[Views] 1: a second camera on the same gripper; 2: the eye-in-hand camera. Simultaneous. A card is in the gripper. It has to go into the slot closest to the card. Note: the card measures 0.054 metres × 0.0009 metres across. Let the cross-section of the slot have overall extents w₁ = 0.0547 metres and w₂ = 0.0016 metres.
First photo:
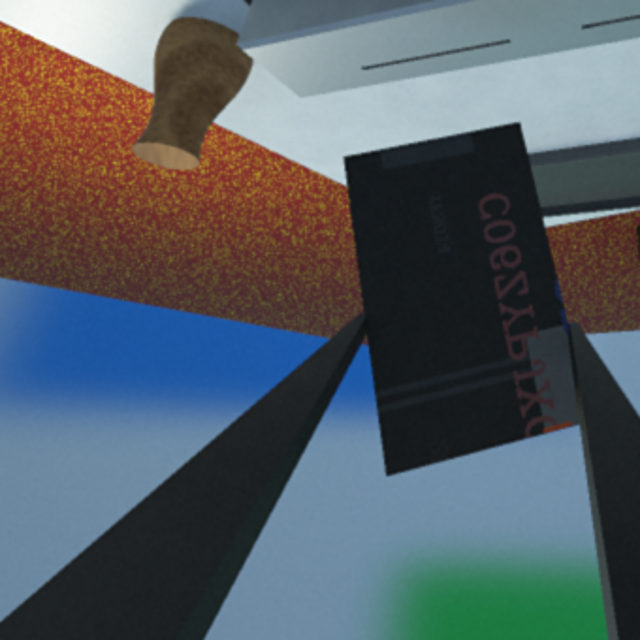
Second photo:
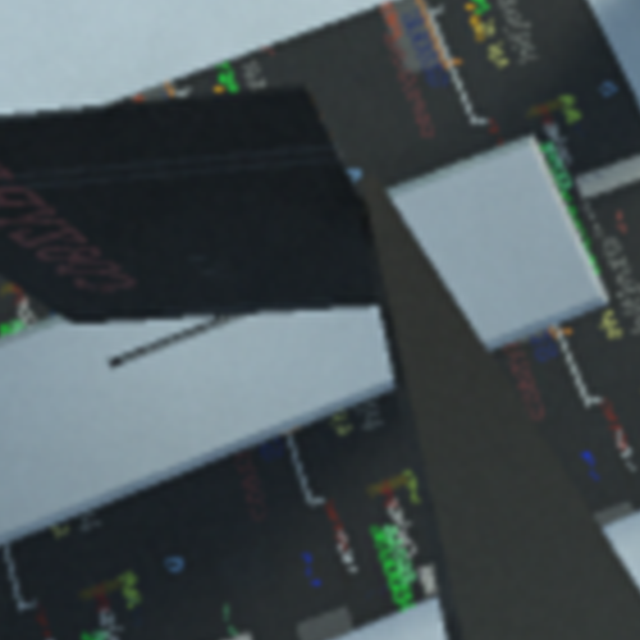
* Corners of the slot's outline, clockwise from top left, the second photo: (111, 358), (383, 253), (387, 262), (114, 367)
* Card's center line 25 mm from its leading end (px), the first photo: (448, 218)
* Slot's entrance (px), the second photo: (250, 310)
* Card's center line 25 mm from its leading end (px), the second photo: (196, 271)

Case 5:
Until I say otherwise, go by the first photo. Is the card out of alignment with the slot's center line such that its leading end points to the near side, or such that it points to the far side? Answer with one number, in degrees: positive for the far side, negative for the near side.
-9

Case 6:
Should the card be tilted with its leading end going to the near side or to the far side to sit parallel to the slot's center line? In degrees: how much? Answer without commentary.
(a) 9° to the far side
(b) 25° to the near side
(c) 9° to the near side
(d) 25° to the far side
a

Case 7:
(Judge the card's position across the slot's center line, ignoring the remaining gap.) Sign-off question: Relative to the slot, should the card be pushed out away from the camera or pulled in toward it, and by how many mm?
Out away from the camera, 2.0 mm
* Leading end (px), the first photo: (433, 138)
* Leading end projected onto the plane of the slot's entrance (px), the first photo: (443, 53)
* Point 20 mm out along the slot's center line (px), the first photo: (426, 105)

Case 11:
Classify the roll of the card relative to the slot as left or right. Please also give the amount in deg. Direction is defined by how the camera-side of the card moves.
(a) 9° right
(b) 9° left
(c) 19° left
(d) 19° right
d

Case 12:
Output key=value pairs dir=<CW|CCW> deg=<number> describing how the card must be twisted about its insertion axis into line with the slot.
dir=CCW deg=19
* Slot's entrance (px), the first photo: (433, 55)
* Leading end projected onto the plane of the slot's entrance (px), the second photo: (231, 317)
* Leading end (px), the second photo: (236, 312)
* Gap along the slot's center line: 33.0 mm

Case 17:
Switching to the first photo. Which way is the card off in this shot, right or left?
It's off to the right.

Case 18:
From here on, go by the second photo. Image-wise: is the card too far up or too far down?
Too far down

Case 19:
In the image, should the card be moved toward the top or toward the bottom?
Top
